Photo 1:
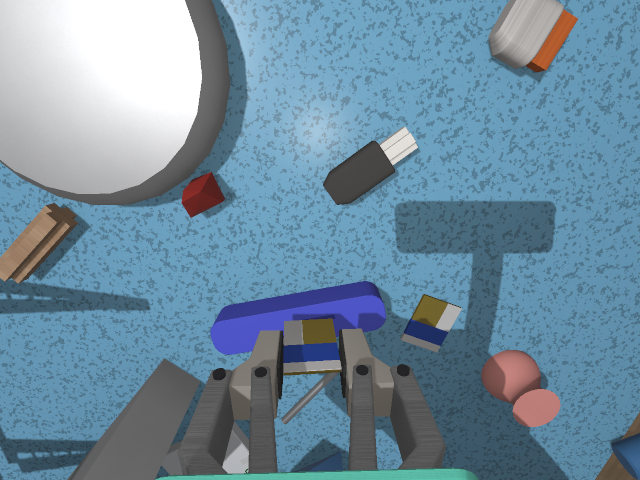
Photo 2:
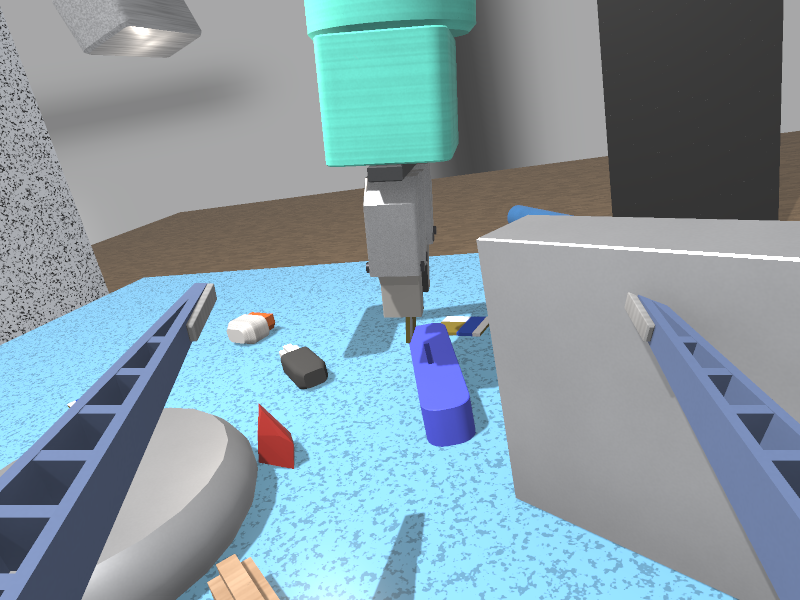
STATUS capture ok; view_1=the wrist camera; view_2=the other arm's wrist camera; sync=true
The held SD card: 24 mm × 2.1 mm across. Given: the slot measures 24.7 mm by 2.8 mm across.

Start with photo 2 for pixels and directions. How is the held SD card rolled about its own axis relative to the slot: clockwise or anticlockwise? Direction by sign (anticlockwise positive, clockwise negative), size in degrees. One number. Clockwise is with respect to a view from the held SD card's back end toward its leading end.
-10.7
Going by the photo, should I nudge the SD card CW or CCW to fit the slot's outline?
Nudge it 10.7° CCW.
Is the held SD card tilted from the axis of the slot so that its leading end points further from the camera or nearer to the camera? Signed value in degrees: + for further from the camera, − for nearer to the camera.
-2.9
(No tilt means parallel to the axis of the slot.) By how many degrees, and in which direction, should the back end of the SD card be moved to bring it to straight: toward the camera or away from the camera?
2.9°, toward the camera
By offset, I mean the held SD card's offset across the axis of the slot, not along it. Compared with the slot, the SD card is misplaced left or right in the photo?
Left
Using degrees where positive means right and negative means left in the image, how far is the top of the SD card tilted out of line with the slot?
9.9°
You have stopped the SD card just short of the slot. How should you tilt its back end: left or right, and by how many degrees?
Left, 9.9°
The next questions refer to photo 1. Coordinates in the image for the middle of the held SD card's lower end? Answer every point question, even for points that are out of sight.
[308, 321]
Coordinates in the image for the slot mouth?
[312, 320]
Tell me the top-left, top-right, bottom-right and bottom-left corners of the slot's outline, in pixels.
[288, 322], [334, 314], [335, 318], [289, 326]
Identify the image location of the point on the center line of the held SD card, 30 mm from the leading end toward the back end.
[312, 368]
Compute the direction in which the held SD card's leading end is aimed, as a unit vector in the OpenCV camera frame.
[-0.08, -0.45, 0.89]
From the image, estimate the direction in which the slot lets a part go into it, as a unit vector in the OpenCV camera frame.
[0.00, -0.30, 0.96]
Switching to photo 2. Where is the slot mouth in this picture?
[428, 353]
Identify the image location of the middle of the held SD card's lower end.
[411, 334]
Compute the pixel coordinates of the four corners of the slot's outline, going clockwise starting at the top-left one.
[423, 344], [428, 343], [434, 363], [428, 364]
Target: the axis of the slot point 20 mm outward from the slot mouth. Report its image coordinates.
[421, 316]
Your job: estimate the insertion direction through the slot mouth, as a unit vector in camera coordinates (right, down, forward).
[0.19, 0.92, 0.33]
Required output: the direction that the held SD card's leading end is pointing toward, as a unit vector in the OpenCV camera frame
[0.02, 0.96, 0.28]
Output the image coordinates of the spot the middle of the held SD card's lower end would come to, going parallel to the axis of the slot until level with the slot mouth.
[415, 356]
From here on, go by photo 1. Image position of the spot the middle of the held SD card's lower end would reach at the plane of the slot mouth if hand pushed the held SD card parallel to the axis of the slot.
[308, 309]
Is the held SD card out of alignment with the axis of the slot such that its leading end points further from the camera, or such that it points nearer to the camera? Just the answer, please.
Nearer
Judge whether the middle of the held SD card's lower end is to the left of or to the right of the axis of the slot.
Left
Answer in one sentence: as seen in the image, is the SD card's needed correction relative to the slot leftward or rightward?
Its needed correction is rightward.
